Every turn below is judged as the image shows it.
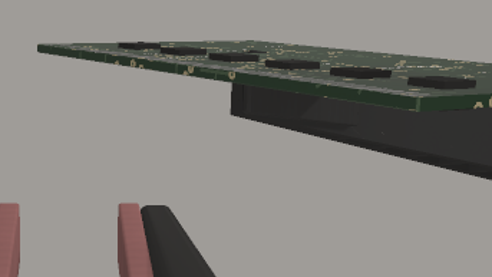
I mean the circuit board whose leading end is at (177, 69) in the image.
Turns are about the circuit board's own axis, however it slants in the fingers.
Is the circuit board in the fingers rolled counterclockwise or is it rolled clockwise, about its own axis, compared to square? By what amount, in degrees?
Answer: Clockwise, 12°
